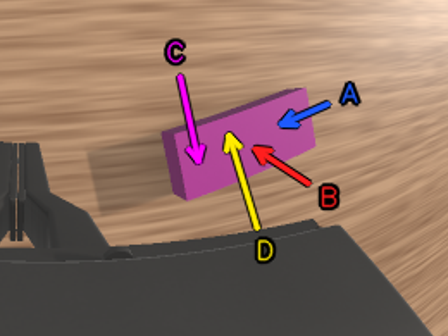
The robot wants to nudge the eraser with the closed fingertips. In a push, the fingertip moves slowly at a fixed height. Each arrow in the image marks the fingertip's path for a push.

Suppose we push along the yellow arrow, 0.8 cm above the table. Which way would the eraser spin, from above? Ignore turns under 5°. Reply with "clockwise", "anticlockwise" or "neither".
clockwise
